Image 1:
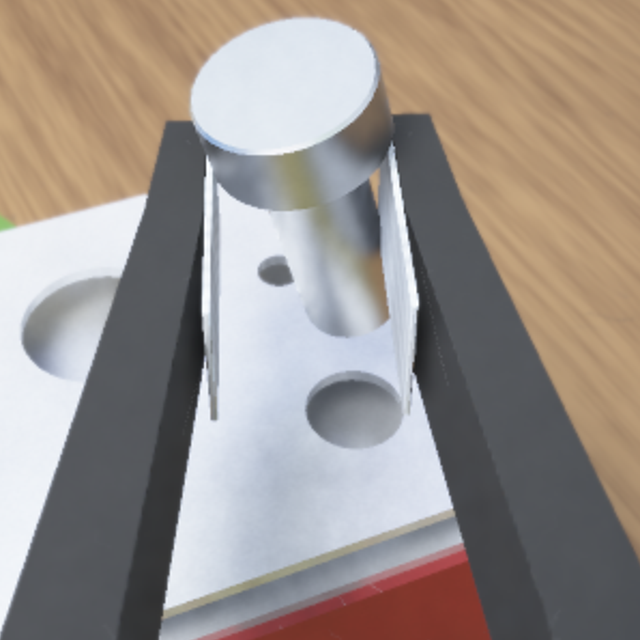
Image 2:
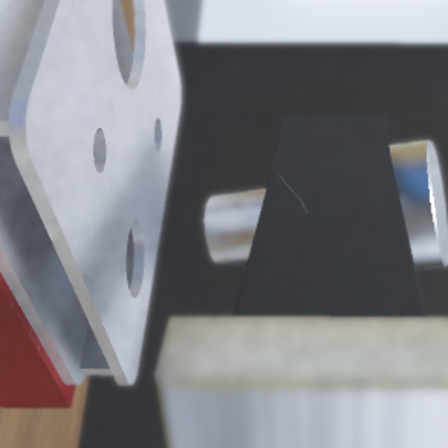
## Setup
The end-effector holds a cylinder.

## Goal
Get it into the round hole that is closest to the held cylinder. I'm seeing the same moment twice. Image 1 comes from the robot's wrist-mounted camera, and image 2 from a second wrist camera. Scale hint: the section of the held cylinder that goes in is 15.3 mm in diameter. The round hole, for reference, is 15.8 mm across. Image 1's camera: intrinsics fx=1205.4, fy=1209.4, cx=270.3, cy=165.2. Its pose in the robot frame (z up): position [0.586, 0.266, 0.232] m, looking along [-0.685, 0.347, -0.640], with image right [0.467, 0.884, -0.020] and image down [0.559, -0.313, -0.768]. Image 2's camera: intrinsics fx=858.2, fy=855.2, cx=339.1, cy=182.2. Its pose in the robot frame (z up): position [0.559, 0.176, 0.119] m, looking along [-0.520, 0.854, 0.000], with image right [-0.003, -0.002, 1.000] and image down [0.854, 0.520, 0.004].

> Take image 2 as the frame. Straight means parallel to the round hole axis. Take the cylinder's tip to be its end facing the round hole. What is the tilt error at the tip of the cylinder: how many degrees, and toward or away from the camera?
12° away from the camera

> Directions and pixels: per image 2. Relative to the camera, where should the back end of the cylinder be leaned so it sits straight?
Away from the camera

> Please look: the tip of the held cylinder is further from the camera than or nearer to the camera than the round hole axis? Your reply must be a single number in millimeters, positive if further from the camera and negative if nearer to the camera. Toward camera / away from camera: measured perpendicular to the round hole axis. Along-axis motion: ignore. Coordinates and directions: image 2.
7.7

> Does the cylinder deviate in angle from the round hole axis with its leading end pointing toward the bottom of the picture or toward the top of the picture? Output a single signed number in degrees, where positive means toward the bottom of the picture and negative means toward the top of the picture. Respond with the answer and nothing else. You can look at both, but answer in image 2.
7
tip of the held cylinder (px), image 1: (352, 297)
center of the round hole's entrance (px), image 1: (354, 408)
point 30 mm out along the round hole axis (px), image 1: (359, 275)
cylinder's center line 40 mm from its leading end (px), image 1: (294, 120)
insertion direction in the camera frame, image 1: [0.02, 0.77, 0.64]
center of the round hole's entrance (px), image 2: (135, 258)
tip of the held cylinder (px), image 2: (218, 231)
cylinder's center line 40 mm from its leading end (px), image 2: (403, 207)
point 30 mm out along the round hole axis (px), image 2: (283, 259)
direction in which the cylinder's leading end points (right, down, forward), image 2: [-0.97, 0.13, 0.20]
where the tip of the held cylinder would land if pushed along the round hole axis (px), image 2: (145, 231)
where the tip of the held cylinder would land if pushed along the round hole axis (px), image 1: (349, 362)

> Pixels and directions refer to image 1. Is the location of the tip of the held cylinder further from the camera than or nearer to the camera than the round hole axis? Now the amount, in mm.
further, 9.6 mm

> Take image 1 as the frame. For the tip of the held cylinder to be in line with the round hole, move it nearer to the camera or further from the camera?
nearer
